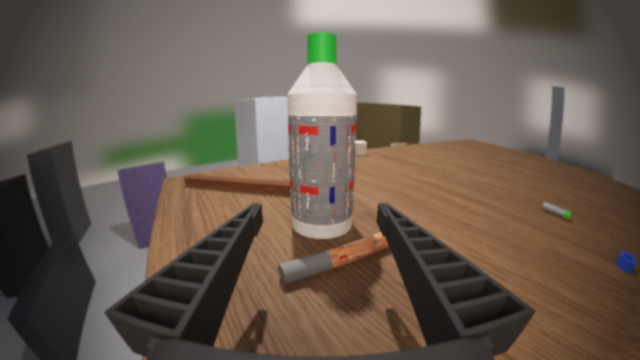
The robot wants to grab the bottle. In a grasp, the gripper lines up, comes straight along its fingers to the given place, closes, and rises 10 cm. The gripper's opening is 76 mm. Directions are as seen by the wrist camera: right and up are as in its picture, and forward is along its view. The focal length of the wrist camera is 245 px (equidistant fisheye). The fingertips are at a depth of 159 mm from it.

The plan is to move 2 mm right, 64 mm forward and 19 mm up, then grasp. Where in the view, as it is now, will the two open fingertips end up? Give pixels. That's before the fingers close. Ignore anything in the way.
(280, 182) and (363, 182)

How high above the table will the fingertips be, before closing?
58 mm

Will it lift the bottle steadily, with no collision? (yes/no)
no

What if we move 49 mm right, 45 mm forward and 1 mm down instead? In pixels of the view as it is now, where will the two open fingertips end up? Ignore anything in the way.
(332, 207) and (418, 205)

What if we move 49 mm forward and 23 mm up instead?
(275, 178) and (364, 178)

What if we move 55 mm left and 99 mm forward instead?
(235, 199) and (303, 200)

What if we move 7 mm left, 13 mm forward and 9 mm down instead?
(257, 222) and (362, 222)

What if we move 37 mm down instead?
(264, 265) and (374, 265)

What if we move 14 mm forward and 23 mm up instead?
(266, 178) and (372, 178)
